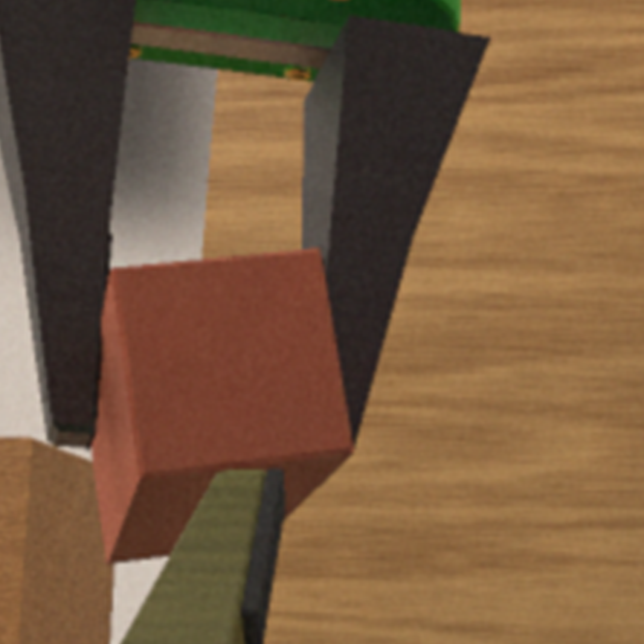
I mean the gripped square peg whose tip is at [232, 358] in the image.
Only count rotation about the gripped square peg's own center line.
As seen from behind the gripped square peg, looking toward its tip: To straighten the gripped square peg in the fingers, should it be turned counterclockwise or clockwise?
Counterclockwise

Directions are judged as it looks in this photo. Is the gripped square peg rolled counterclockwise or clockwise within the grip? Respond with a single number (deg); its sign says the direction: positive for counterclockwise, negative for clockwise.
12
